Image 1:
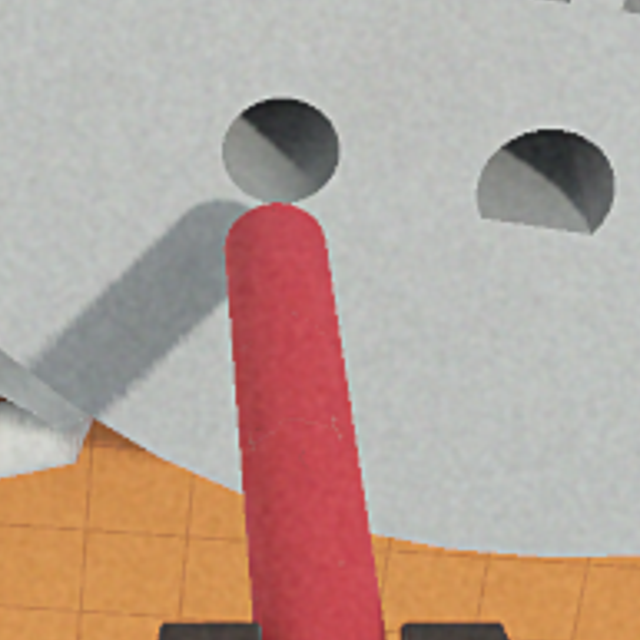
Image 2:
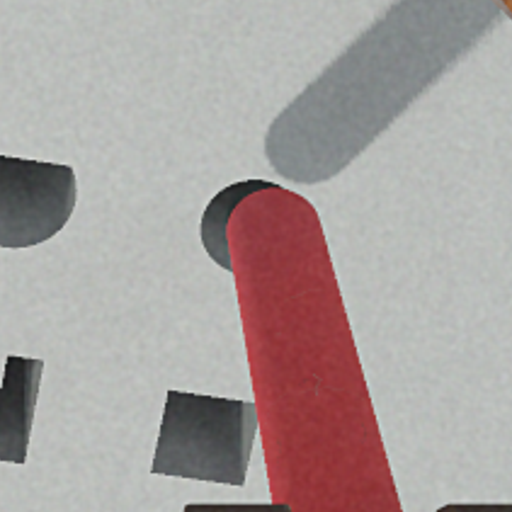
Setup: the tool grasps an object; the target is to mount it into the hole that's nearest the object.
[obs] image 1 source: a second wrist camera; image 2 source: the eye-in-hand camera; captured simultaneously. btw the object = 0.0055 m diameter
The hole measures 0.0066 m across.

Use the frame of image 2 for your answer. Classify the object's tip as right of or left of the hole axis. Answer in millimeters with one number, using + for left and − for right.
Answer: -1.2
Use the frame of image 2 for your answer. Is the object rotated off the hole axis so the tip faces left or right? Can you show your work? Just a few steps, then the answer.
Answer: Tip at [273, 231]
20 mm back along its center line: [315, 416]
If it were straight, that would be at [328, 414]
The difference has a component of 12.9 px left
At about 20.88 px/mm, that's 12.9 / 20.88 = 0.6 mm
Its tail end leans asin(0.6 / 20) = 2° that way, so its tip points right
Answer: right
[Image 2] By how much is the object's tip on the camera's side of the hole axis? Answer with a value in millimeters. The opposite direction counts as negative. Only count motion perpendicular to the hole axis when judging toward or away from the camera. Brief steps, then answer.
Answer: Image 2: tip at [273, 231], hole at [252, 228]
Image 1: tip at [275, 248], hole at [281, 151]
Let g be the gap along the axis, d the offset away from image 2's camera, and s the offset to the right in image 2
s ≈ 1.2 mm
In image 2 it looks 0.5 mm out along the axis: 0.45 g + 0.9 d - 0.01 s = 0.5
In image 1 it looks 5.2 mm out along the axis: 0.44 g - 0.87 d + 0.2 s = 5.2
Solving: g = 6.2 mm, d = -2.5 mm
Answer: 2.5
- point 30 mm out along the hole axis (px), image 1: [297, 445]
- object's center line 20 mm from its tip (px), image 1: [298, 449]
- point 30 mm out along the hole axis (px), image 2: [330, 510]
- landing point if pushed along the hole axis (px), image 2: [260, 187]
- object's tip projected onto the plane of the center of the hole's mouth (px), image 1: [273, 195]
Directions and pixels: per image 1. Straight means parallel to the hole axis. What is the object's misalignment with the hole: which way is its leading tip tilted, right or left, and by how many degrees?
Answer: Left, 2 degrees
